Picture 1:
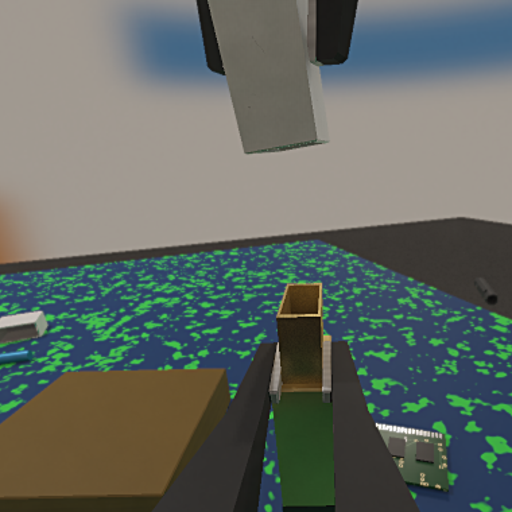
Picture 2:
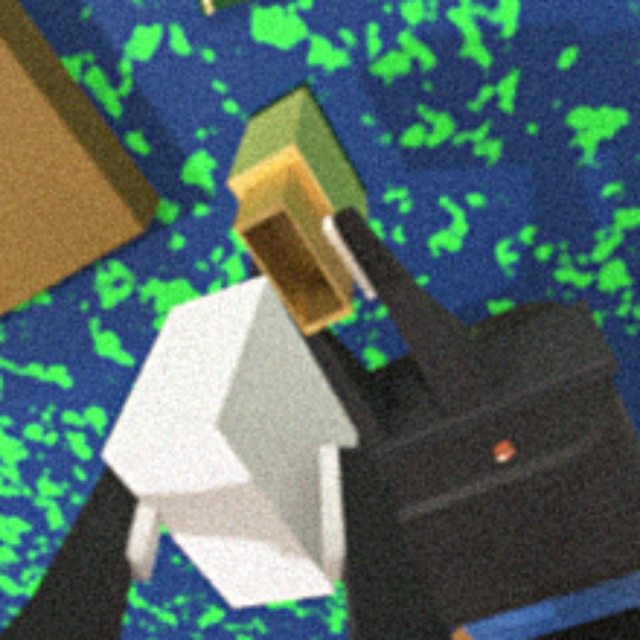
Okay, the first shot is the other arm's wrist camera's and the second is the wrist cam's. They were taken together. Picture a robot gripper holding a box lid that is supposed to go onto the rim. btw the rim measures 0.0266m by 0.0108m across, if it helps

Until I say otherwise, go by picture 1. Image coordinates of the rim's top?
(301, 298)
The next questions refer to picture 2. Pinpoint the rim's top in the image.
(294, 271)
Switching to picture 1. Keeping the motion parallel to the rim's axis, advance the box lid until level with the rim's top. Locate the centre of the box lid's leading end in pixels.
(301, 295)
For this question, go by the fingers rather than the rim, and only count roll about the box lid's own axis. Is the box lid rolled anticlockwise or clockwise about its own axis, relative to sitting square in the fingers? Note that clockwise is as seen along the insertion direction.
Anticlockwise
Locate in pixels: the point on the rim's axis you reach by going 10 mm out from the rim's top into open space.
(299, 262)
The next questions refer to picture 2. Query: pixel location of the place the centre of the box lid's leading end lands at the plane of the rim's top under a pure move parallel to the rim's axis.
(287, 261)
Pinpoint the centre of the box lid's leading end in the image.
(270, 373)
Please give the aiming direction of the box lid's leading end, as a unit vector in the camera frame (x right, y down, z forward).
[0.16, -0.67, 0.72]
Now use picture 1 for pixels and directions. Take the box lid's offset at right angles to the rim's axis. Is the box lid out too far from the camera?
Yes
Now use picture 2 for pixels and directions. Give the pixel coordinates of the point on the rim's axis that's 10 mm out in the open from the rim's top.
(291, 296)
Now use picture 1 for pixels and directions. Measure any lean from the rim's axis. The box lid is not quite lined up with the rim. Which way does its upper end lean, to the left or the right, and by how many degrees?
To the left, 8°
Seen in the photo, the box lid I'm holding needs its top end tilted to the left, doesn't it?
No
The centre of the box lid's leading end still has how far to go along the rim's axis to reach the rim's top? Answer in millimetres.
37.3 mm
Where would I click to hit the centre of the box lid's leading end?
(293, 147)
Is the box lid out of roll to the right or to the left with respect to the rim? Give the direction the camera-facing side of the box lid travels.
Left
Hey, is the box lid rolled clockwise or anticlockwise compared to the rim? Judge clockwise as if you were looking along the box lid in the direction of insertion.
Clockwise
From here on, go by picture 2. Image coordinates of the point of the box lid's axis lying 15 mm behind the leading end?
(249, 444)
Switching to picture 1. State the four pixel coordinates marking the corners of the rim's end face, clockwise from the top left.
(287, 283), (321, 283), (320, 316), (276, 317)
